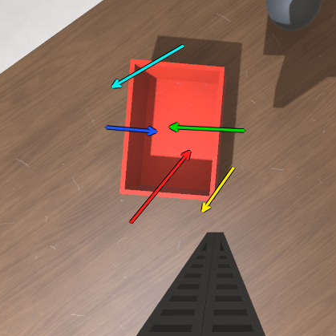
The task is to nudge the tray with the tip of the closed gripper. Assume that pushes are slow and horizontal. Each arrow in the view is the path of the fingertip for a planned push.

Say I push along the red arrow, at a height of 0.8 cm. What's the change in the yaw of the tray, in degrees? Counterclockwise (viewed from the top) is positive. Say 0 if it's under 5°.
13

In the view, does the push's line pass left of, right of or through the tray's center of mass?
Right of it

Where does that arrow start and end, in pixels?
From (131, 222) to (189, 151)
